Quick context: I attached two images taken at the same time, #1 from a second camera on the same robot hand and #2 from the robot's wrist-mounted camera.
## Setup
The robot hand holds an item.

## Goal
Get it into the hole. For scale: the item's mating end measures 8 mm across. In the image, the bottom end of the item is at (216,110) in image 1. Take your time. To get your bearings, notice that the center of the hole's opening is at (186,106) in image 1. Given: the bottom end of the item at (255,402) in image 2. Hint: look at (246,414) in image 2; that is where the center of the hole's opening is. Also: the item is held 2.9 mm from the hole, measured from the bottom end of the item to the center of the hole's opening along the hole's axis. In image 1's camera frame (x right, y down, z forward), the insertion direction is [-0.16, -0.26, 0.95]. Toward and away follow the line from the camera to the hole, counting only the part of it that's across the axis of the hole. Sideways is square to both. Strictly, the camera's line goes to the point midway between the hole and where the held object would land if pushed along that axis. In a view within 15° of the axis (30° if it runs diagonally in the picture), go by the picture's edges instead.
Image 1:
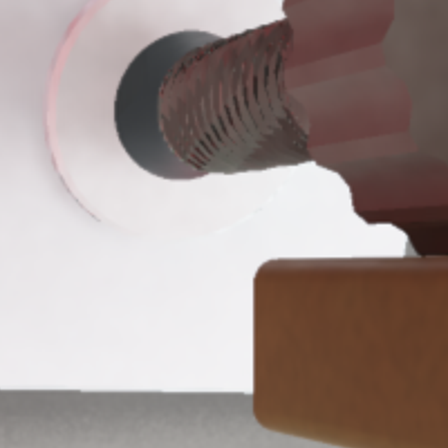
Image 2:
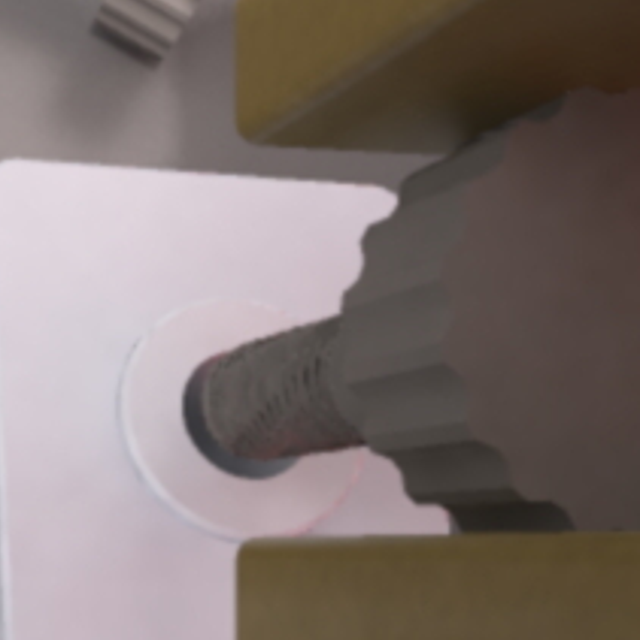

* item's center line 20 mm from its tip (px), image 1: (387,68)
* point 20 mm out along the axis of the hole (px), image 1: (335,169)
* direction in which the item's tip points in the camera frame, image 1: [-0.18, 0.00, 0.98]
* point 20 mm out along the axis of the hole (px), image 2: (403,288)
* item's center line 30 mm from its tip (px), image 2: (549,336)
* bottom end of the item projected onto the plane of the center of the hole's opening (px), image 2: (237,417)
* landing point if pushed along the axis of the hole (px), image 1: (198,103)
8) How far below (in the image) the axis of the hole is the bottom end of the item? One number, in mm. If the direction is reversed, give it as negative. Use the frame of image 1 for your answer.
0
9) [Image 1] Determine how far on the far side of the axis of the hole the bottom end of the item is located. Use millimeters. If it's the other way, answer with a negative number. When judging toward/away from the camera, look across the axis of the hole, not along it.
1
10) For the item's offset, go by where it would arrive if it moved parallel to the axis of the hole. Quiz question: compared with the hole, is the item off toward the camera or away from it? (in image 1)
Away from it
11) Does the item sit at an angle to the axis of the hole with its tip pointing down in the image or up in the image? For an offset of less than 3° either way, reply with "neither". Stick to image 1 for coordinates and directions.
down
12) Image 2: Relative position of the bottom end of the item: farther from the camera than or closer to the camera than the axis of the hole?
closer
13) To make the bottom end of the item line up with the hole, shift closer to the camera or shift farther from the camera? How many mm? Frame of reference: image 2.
farther, 1 mm
